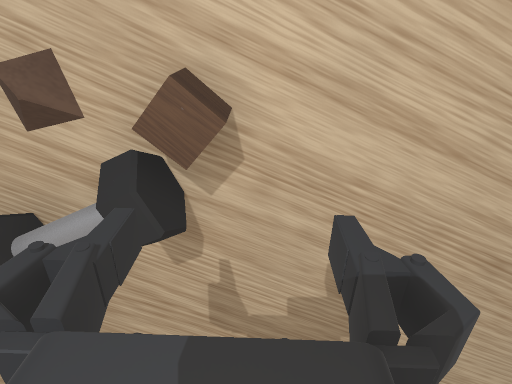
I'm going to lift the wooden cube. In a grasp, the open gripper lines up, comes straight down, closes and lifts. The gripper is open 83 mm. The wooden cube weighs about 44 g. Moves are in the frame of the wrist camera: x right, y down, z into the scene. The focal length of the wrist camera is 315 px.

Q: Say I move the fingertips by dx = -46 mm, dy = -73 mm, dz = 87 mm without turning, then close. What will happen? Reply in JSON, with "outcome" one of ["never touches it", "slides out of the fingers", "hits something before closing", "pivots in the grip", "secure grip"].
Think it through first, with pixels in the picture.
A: Open fingertips: (119, 111) and (235, 114)
Their height above the table: 10 mm
Way in: clear.
The fingers overlap it by 32 mm from their tips.
Width at the pads: 58 mm
Once gripped, the pads press on it head-on.
Weight: about 44 g
Center of mass: (185, 117), 1 mm horizontally from the middle of where it's gripped
The pads can hold that.
Answer: {"outcome": "secure grip"}
